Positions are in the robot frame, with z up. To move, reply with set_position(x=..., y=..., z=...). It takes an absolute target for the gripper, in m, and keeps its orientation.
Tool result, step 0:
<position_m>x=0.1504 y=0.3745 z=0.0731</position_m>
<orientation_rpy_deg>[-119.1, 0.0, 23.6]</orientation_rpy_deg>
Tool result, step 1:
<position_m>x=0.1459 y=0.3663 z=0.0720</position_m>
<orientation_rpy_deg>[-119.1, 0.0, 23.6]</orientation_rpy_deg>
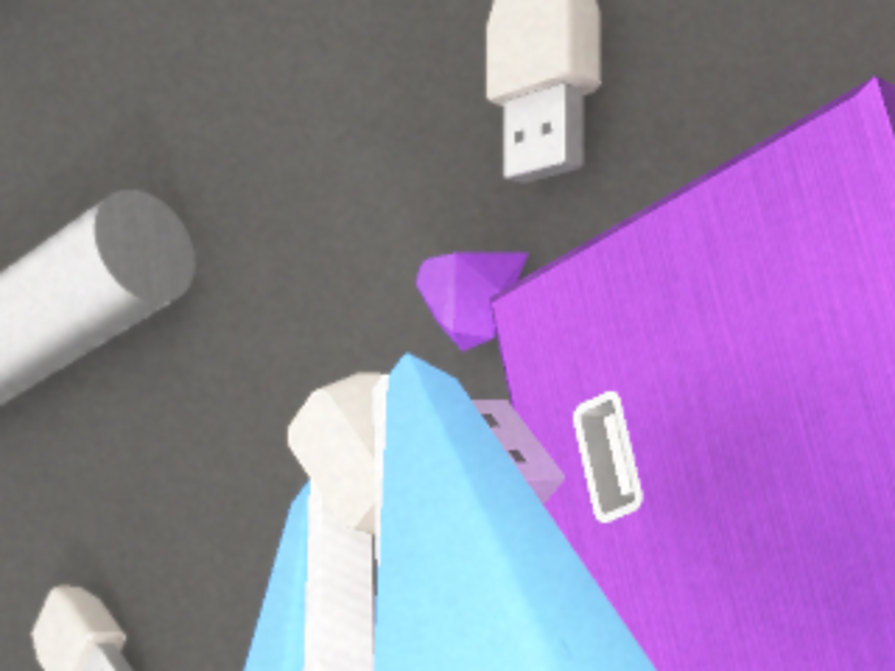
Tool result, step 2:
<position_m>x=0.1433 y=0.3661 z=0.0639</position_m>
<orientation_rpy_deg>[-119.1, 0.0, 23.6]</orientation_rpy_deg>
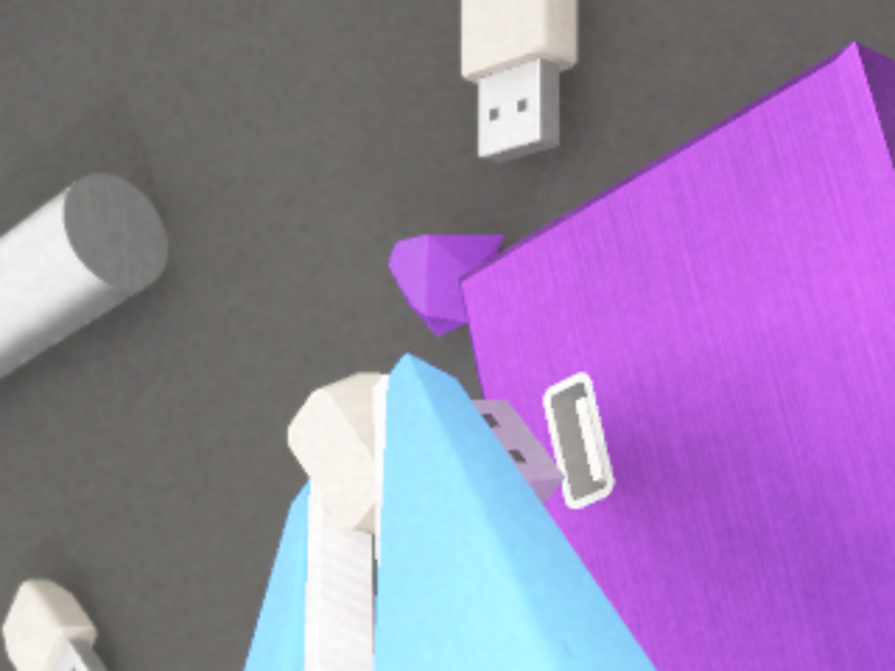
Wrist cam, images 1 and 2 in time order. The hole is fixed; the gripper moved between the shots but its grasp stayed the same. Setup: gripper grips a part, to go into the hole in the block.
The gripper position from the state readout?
x=0.1433 y=0.3661 z=0.0639
